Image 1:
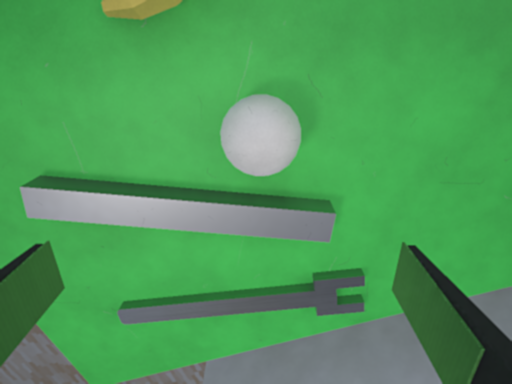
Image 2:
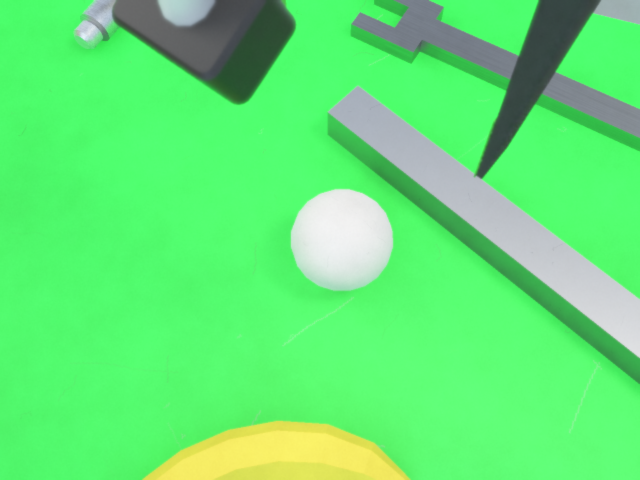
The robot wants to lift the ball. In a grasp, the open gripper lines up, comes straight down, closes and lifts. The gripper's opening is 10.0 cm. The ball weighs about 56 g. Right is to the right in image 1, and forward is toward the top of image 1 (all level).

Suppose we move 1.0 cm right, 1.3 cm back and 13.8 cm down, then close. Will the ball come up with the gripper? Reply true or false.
true
